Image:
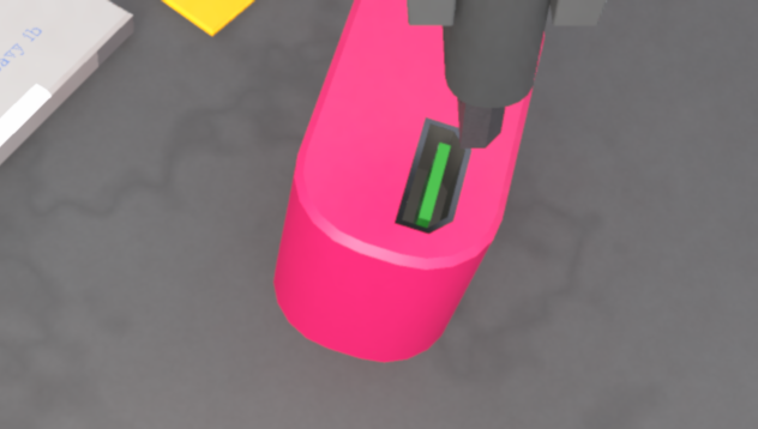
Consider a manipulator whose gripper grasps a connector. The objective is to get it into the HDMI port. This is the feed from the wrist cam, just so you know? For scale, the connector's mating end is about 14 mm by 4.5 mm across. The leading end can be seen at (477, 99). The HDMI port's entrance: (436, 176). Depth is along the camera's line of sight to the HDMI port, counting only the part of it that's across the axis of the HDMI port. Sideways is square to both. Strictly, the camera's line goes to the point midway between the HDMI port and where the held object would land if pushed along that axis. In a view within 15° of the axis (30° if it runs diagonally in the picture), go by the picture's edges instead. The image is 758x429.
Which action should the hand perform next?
Swing the connector's rear end 10 degrees to the right, pivoting on its leading end. Twist it 15 degrees clockwise, as seen from its rear end. Shift the connector 0.9 mm to the left and 3.9 mm toward the viewer. Then guide it straight in.
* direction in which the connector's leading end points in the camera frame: [0.00, 0.51, 0.86]
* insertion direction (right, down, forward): [-0.17, 0.47, 0.87]
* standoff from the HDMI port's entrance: 10.7 mm
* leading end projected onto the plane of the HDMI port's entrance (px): (453, 155)
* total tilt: 10 degrees
